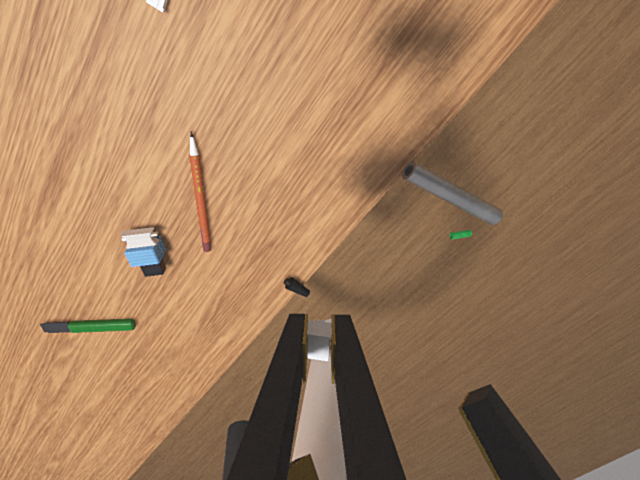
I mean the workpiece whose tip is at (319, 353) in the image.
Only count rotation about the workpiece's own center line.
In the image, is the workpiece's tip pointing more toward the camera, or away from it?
away

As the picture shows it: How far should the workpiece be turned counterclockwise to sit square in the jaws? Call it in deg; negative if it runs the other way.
+8.4

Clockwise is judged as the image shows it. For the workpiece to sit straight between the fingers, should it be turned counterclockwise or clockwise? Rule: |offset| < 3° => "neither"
counterclockwise
